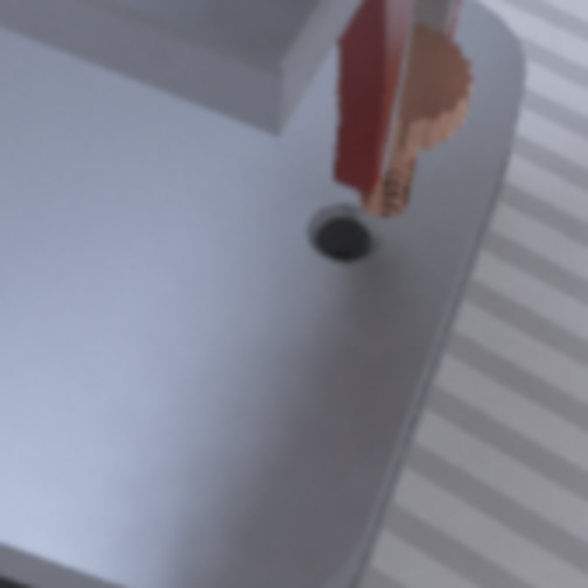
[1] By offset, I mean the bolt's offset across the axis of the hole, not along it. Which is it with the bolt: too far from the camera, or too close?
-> Too far from the camera, 1 mm.

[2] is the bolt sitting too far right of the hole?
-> yes

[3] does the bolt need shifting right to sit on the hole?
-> no
